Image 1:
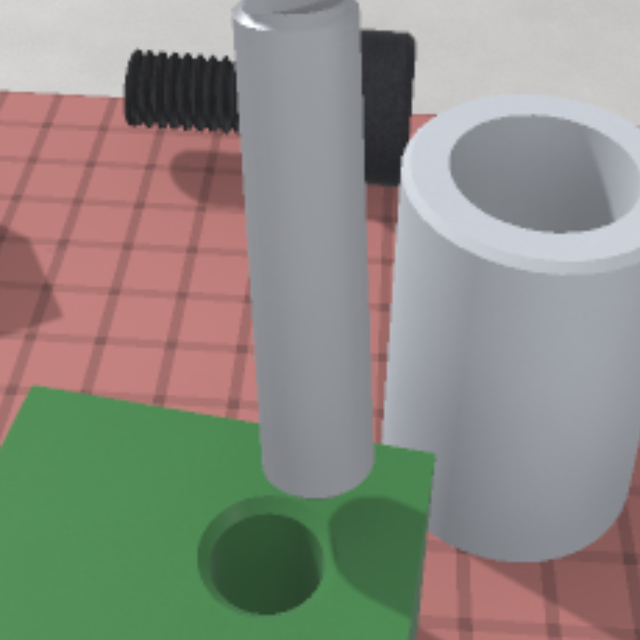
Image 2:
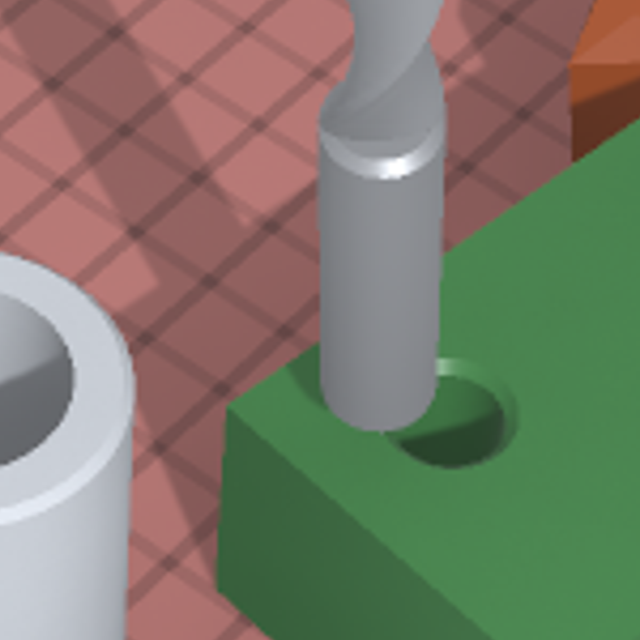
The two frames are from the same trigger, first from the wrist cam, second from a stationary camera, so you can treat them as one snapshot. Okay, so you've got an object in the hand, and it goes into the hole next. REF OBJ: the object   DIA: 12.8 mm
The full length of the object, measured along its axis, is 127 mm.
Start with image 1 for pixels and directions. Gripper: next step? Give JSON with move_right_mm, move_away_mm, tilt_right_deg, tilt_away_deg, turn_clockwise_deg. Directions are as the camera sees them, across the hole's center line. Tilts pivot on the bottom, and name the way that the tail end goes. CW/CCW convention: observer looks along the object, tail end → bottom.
{"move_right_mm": -5.6, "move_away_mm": -6.3, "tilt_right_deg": 4, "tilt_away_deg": -11, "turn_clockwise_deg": 0}

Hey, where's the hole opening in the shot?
[267, 554]

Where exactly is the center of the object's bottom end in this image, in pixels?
[318, 468]

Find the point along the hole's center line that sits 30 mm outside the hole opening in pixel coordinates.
[268, 362]

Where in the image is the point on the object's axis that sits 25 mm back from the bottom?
[309, 278]

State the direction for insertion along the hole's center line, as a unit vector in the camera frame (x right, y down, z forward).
[-0.03, 0.86, 0.50]

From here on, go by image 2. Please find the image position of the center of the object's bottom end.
[378, 385]

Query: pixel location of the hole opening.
[448, 412]

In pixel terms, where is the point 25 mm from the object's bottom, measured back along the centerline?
[380, 274]

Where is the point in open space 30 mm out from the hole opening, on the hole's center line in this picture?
[469, 236]

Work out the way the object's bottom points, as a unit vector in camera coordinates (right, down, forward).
[0.00, 0.52, 0.86]

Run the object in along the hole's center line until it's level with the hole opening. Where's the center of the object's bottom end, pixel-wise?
[374, 423]

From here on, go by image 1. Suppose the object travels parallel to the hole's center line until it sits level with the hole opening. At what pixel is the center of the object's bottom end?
[317, 507]
